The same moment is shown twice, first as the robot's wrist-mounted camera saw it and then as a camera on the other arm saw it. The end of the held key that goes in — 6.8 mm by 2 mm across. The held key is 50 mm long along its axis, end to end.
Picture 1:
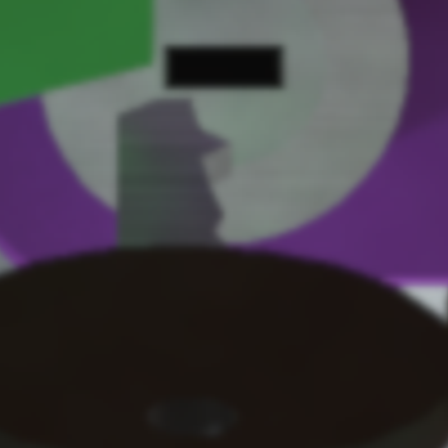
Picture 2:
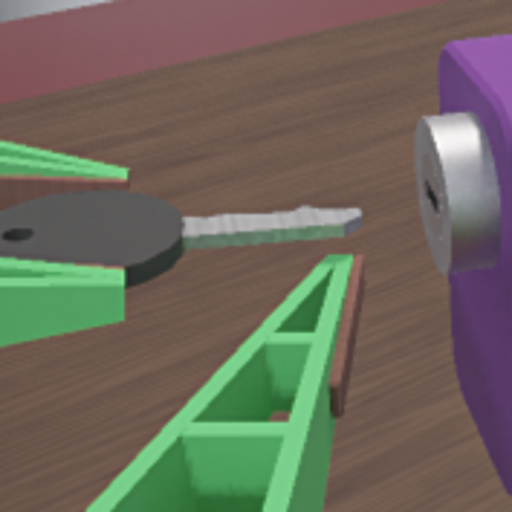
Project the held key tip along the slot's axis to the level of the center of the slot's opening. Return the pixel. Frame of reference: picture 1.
[166, 68]
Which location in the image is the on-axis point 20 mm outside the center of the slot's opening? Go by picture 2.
[294, 217]
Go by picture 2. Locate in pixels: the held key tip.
[360, 217]
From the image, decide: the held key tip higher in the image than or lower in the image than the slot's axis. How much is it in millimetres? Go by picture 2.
1.5 mm lower
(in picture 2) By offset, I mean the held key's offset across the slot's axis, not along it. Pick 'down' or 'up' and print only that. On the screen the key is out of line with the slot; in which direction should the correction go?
up
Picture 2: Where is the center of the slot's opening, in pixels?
[432, 196]
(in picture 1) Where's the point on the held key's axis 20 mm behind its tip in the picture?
[180, 243]
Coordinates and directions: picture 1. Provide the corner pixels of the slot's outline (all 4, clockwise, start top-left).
[163, 45], [285, 45], [284, 89], [162, 89]
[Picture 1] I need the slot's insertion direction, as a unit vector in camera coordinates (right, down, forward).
[0.00, -0.35, 0.94]
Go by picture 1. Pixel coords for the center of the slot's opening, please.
[223, 67]
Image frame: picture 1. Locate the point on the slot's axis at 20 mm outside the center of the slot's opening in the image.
[243, 154]
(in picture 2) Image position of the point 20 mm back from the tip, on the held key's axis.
[214, 229]
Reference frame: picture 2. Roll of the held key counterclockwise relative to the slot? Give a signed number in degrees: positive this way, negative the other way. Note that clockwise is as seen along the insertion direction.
0
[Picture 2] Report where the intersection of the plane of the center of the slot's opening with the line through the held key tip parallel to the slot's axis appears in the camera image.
[437, 206]
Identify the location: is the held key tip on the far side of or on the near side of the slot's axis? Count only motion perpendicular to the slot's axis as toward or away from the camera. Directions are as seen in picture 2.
Near side
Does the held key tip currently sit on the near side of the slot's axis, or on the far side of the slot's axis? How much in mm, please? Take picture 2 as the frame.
3.2 mm to the near side
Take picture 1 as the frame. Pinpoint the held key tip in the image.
[173, 114]
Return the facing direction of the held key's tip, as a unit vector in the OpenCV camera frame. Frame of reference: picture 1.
[0.02, -0.42, 0.91]
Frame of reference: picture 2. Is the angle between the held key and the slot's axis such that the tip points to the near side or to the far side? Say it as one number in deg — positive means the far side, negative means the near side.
3
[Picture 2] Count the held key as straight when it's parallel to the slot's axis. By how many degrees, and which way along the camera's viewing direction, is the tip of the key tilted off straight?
3° away from the camera
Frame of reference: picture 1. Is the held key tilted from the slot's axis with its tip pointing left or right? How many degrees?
1° right
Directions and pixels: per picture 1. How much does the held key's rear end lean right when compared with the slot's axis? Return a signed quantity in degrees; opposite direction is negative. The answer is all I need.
-1
